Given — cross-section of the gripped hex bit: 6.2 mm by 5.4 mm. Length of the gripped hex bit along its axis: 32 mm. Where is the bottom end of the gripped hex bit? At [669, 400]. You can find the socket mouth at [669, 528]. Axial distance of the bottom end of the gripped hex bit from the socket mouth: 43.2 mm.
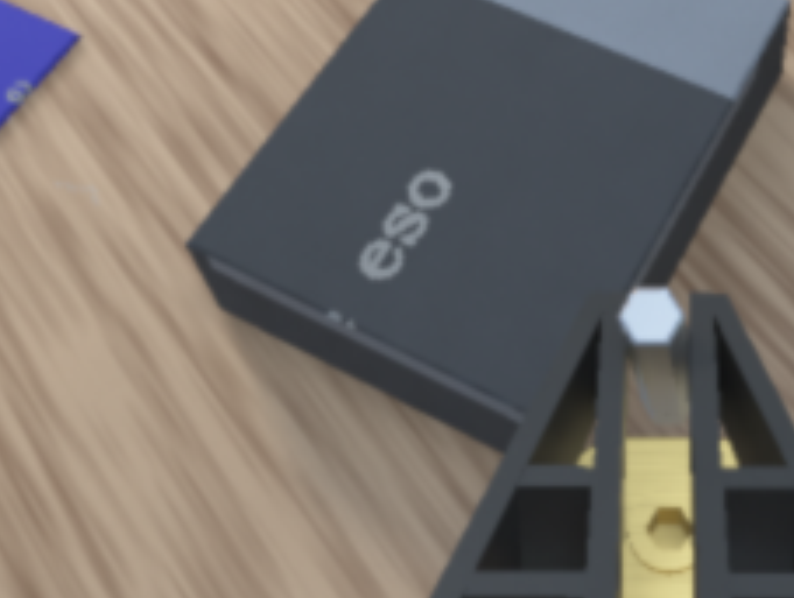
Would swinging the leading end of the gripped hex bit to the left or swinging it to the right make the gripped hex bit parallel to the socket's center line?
Left
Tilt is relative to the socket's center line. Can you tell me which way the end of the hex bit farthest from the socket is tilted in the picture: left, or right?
Left
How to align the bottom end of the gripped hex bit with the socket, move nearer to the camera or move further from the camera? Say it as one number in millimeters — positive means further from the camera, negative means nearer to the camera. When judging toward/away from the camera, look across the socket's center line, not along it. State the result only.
-1
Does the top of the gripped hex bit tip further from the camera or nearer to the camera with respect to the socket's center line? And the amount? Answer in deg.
9° nearer
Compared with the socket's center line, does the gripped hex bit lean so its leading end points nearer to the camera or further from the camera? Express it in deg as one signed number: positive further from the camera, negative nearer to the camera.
9
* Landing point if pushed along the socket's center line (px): [666, 524]
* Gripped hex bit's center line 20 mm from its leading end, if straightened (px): [670, 323]
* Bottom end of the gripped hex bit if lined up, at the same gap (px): [672, 405]
